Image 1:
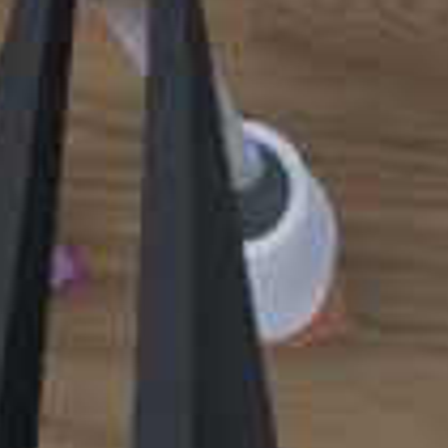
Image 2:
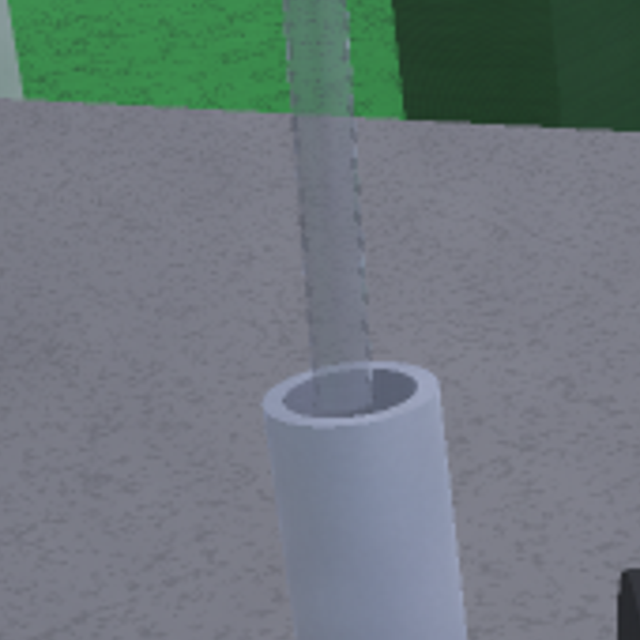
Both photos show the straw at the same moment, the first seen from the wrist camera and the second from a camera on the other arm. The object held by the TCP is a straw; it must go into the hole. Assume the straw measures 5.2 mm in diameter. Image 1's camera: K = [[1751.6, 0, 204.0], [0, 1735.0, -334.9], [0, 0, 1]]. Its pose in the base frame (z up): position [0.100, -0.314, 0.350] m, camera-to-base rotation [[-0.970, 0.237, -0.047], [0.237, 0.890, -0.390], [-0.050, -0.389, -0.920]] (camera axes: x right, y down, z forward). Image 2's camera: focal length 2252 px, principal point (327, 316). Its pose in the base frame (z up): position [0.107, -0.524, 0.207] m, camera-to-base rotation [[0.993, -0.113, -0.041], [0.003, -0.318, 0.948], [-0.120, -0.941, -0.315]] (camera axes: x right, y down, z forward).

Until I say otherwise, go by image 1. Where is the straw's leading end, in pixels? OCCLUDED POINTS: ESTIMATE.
(239, 167)
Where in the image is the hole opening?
(240, 189)
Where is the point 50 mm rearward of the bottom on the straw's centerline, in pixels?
(191, 88)
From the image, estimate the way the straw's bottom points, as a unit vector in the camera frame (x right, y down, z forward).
[0.11, 0.41, 0.91]
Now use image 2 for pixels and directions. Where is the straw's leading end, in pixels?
(343, 399)
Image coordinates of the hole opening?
(350, 392)
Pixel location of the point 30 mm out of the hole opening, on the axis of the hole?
(308, 61)
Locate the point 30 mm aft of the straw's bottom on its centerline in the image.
(319, 65)
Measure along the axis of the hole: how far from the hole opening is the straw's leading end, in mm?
0.3 mm
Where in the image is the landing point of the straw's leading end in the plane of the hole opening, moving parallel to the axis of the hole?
(344, 403)
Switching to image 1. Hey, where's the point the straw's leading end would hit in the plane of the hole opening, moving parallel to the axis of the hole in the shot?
(239, 167)
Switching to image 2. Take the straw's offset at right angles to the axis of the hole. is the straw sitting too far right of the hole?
no
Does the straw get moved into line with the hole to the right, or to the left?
right
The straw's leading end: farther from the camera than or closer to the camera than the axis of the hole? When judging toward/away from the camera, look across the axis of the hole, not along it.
closer
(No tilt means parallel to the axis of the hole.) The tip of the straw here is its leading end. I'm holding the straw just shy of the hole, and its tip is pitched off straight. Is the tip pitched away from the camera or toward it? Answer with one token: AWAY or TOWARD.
AWAY
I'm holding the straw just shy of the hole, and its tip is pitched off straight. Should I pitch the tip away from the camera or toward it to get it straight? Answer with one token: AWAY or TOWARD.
TOWARD
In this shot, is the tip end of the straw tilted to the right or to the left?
It's tilted to the left.
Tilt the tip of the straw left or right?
Right
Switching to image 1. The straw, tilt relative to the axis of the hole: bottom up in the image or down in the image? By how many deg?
down, 1°
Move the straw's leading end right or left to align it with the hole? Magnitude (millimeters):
0.0 mm
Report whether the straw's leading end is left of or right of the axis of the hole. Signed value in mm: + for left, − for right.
0.0
